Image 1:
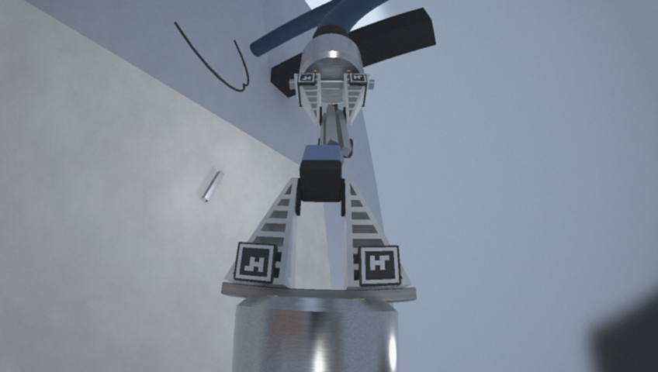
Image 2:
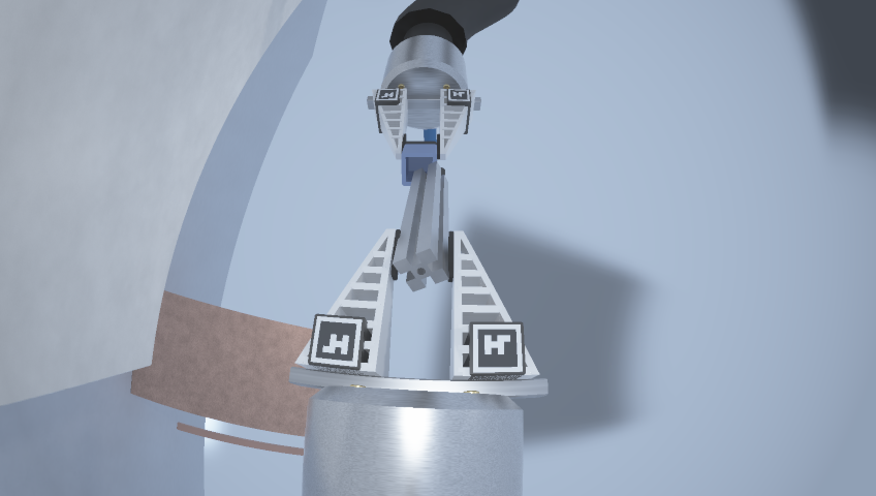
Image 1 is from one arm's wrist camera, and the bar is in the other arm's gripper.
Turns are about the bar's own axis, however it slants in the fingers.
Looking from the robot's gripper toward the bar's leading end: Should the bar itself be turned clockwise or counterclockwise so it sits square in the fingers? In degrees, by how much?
Clockwise, 27.9°

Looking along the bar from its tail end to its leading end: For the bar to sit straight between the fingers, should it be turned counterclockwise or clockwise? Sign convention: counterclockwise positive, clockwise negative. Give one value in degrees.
-27.9

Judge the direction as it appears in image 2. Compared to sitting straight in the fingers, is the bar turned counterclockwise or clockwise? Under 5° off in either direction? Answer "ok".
Counterclockwise

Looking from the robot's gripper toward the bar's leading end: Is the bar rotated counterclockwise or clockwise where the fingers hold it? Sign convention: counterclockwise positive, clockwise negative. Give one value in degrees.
27.9
